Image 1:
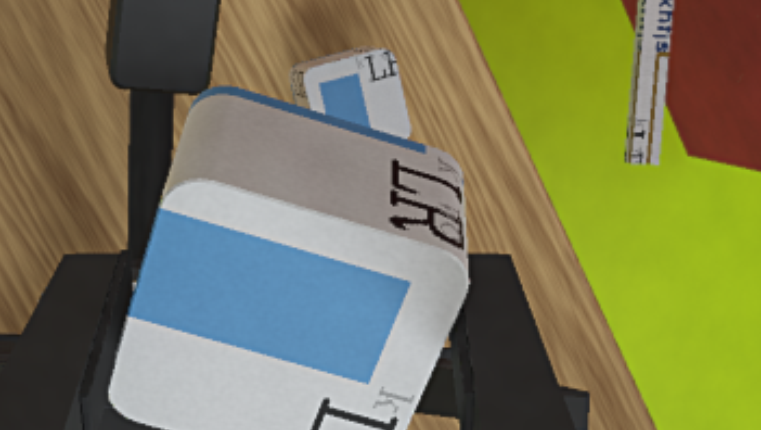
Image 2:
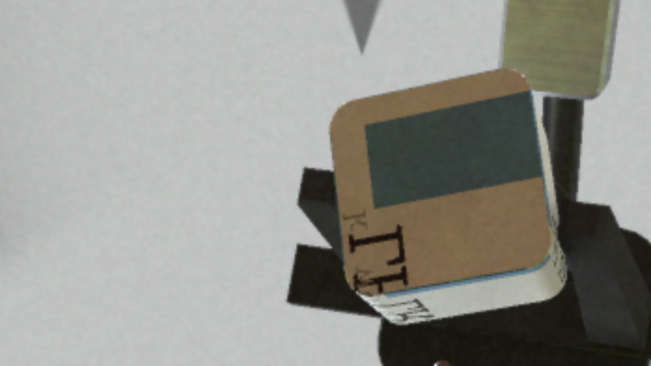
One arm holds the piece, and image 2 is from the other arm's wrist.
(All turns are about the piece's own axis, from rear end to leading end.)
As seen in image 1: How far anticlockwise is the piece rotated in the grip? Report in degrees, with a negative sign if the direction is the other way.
-17.8

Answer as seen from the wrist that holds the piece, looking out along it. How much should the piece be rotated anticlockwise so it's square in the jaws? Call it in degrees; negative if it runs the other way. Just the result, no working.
17.8

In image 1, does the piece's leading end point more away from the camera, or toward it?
away
